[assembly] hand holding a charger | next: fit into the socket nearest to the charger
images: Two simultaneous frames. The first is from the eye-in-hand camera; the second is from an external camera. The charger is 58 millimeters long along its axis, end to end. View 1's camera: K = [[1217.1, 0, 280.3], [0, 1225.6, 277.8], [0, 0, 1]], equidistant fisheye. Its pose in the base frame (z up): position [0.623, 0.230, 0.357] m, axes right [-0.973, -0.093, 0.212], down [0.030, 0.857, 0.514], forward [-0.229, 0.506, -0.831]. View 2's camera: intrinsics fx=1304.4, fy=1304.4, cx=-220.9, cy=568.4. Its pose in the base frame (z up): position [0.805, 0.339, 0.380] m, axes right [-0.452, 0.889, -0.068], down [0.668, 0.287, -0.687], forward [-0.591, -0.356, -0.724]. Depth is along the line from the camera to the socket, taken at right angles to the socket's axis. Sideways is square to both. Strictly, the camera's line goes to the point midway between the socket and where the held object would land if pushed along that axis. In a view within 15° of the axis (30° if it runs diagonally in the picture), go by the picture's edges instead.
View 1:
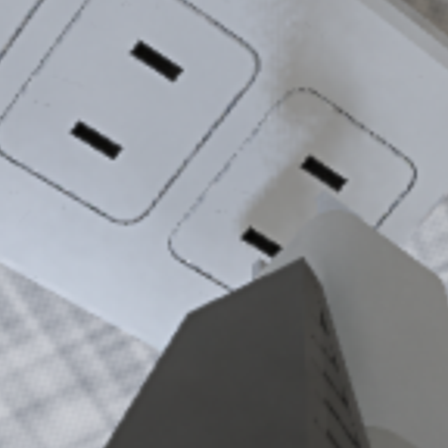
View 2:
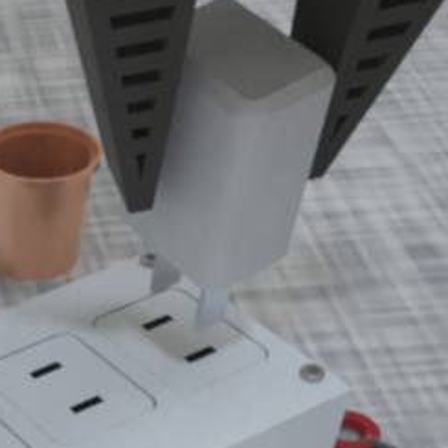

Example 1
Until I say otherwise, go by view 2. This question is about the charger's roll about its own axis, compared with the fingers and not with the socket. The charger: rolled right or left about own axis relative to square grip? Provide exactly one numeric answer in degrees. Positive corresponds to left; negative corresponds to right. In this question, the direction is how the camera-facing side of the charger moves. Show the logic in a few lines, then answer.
Across its tip, its midline runs from (162, 285) to (210, 327)
Square in the fingers, that would run from (174, 281) to (197, 332)
So it's rolled about 22° right
Answer: -22

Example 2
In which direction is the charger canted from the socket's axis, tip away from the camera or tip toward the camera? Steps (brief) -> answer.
Tip at (185, 306)
50 mm back along its center line: (230, 87)
If it were straight, that would be at (232, 58)
The difference has a component of 25.1 px toward the camera
At about 2.83 px/mm, that's 25.1 / 2.83 = 8.9 mm
Its rear end leans asin(8.9 / 50) = 10° that way, so its tip points away from the camera
Answer: away

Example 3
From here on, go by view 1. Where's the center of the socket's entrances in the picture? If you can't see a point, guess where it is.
(293, 209)

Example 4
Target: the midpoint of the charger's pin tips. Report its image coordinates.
(306, 239)

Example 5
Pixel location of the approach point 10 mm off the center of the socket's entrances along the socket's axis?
(311, 246)

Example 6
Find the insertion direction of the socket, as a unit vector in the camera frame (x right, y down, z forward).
[-0.21, -0.51, 0.83]

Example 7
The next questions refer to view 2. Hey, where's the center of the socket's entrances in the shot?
(178, 338)

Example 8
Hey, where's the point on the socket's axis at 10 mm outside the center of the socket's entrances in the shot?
(186, 296)

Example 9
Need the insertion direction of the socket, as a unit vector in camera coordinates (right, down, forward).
[0.07, 0.69, 0.72]

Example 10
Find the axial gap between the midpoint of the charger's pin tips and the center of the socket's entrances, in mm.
7.8 mm

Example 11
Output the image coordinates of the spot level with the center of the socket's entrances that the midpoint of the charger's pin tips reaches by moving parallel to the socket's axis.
(179, 338)

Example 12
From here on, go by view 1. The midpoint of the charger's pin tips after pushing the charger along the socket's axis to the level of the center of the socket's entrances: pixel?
(292, 211)

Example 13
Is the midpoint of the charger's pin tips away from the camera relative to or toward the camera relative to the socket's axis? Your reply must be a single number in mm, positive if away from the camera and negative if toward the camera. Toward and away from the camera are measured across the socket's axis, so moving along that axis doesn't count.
0.1
